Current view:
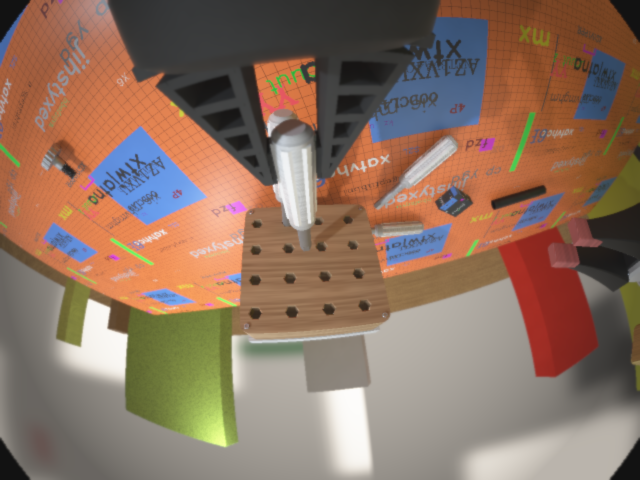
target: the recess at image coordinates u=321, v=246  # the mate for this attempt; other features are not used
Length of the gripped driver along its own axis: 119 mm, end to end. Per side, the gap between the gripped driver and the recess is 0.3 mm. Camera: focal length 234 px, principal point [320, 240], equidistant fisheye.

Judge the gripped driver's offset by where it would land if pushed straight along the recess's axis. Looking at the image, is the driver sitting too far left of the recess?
Yes
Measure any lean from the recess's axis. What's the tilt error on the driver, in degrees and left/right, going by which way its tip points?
3° right
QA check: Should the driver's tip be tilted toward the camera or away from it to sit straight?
The tip should be tilted 8° toward the camera.
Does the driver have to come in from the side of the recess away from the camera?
No
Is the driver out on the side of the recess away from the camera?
No
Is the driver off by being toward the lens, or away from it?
Toward the lens, 6.2 mm.
